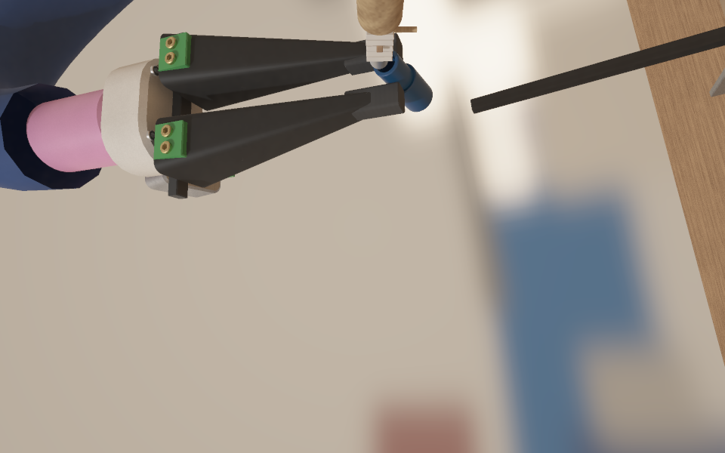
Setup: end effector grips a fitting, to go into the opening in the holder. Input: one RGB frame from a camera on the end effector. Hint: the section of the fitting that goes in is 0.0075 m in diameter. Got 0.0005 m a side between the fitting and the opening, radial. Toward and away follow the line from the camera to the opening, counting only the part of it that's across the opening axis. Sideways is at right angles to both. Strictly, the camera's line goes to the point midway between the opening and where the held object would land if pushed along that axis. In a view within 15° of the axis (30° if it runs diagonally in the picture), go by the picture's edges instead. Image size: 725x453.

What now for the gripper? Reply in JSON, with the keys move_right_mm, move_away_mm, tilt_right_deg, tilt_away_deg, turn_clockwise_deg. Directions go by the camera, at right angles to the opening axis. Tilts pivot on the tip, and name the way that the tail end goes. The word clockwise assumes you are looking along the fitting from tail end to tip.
{"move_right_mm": 1.5, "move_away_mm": -1.3, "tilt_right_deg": -21, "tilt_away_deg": 18, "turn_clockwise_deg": 0}
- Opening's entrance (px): (385, 62)
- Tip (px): (378, 61)
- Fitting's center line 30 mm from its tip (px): (379, 16)
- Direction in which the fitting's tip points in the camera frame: [0.03, 0.13, 0.99]
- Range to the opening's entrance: 19.2 cm
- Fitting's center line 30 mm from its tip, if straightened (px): (341, 21)
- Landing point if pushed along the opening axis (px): (381, 63)
